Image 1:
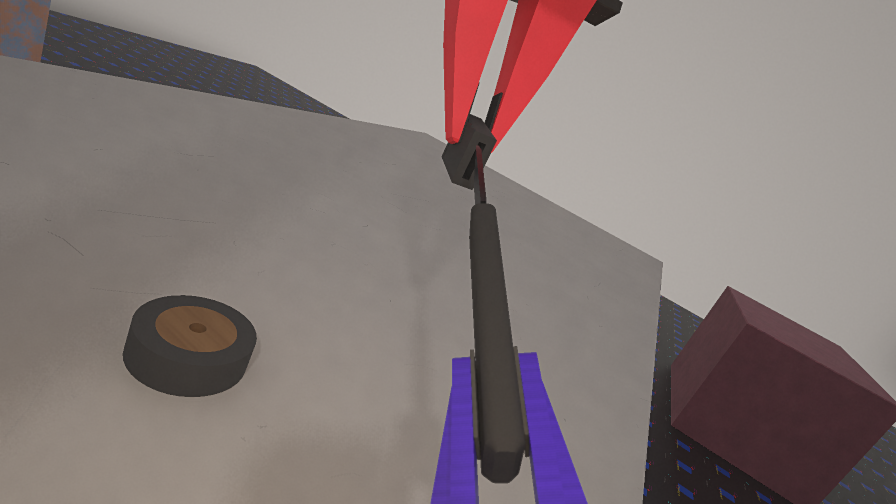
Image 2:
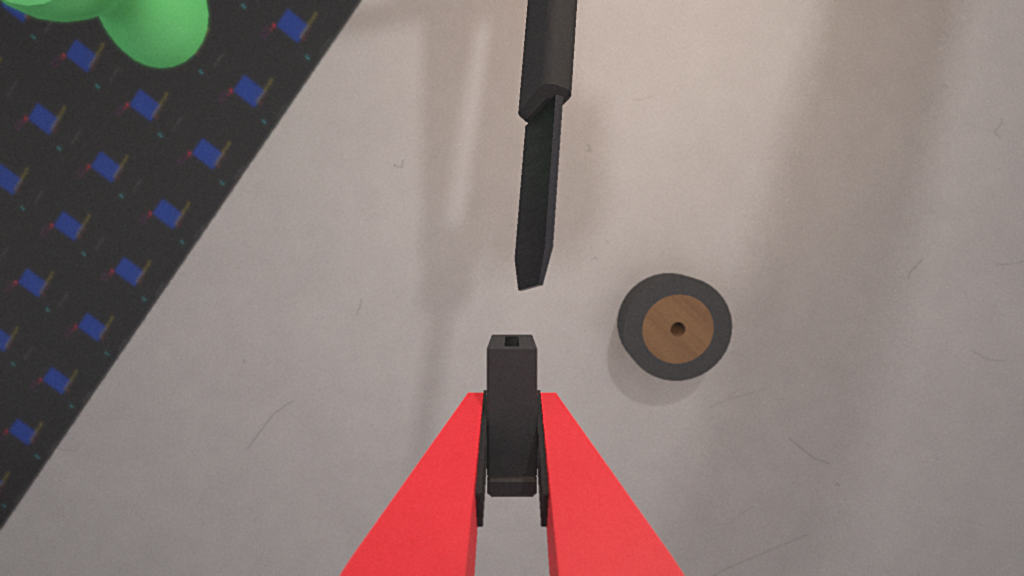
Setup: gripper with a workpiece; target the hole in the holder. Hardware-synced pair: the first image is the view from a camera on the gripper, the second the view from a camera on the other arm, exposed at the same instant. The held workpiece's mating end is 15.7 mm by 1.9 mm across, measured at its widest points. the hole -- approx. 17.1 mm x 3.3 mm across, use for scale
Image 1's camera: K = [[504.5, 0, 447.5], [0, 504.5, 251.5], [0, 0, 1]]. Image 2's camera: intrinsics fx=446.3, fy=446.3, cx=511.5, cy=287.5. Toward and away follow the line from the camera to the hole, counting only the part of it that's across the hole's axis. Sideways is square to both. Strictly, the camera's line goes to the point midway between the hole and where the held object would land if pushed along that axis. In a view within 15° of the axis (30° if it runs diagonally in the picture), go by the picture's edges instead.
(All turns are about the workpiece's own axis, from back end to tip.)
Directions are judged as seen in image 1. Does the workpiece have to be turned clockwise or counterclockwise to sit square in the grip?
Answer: Counterclockwise
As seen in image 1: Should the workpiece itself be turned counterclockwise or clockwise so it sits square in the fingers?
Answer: Counterclockwise
